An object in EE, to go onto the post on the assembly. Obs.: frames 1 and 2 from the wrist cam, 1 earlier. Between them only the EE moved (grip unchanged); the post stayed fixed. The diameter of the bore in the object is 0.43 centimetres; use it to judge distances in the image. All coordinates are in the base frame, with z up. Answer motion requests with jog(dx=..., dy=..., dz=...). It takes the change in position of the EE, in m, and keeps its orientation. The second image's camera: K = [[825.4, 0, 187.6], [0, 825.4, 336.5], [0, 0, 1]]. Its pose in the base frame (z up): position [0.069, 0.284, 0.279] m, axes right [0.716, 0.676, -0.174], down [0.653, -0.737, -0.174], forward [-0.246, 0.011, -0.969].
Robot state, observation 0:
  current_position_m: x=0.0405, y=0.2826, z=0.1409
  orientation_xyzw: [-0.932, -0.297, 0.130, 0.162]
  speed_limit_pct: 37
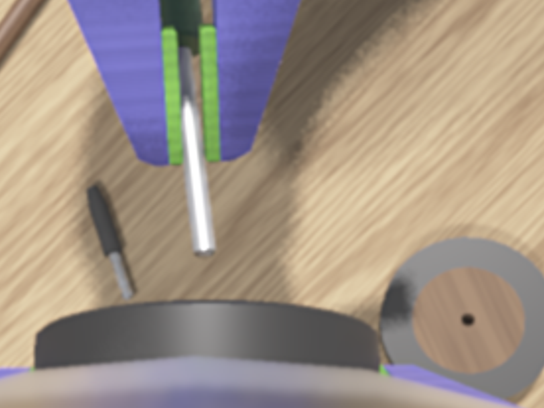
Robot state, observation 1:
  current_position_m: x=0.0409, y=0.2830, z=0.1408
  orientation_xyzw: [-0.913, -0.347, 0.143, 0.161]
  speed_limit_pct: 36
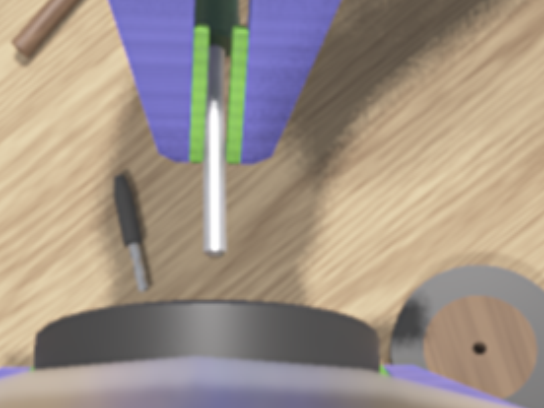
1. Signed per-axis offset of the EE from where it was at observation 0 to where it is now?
x=0.0004, y=0.0004, z=-0.0001

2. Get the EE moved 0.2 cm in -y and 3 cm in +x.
jog(dx=0.0300, dy=-0.0020, dz=0.0000)

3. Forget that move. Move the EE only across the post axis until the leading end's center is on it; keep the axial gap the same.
jog(dx=0.0009, dy=0.0008, dz=-0.0028)
